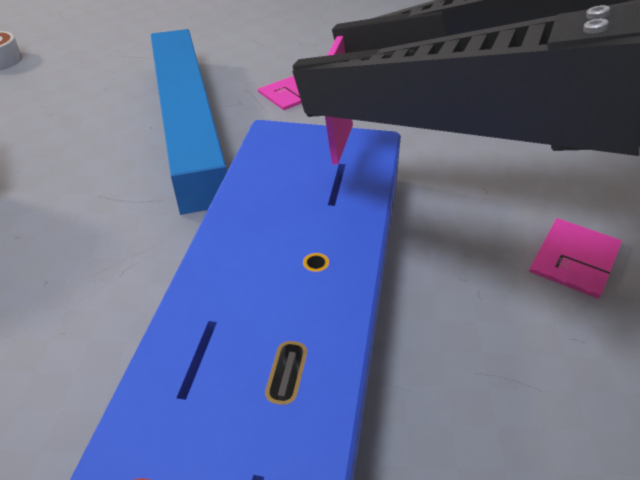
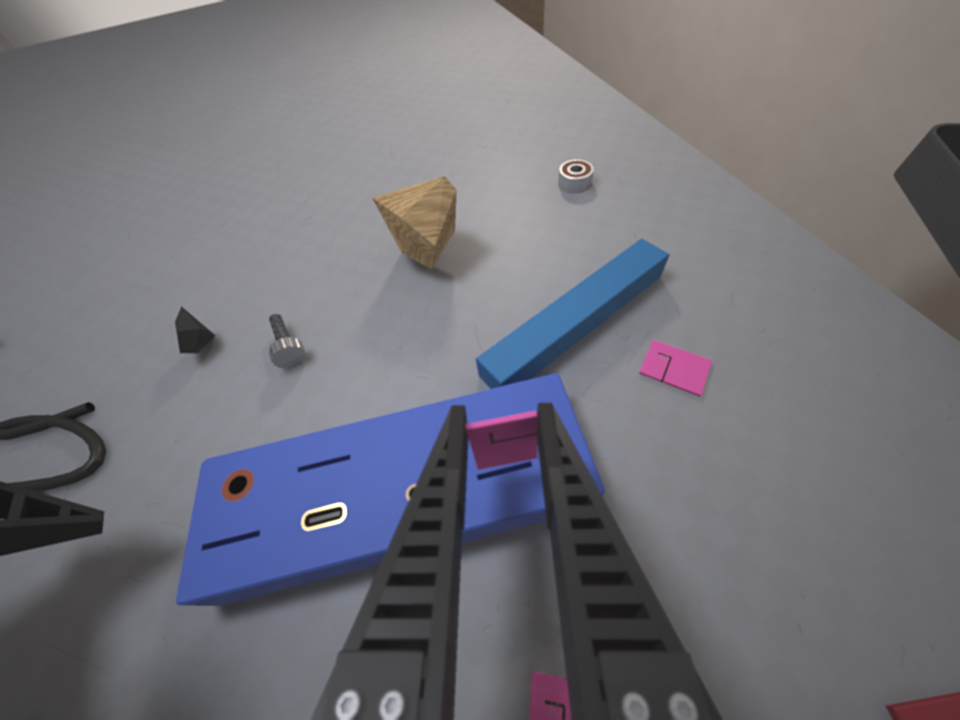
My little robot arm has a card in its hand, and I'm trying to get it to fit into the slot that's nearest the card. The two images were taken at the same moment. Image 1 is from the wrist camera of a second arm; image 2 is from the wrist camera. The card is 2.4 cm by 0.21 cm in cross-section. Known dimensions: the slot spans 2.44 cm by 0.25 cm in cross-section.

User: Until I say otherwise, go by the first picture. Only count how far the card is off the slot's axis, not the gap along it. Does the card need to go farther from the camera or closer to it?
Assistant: Closer to the camera, by 1.1 mm.

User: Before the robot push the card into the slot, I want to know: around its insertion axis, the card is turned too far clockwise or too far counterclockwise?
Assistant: Too far clockwise

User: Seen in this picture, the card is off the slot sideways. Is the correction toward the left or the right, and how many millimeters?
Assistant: Toward the left, 1.9 mm

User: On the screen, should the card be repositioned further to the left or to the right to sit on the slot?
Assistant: It should be repositioned further to the left.

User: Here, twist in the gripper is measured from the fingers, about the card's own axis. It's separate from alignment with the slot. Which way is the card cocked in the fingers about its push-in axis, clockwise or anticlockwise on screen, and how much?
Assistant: anticlockwise, 9°

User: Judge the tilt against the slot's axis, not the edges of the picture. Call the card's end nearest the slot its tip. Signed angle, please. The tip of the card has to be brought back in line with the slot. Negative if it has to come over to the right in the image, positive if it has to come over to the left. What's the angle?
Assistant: 7°

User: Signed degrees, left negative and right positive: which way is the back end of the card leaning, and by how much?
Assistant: -7°
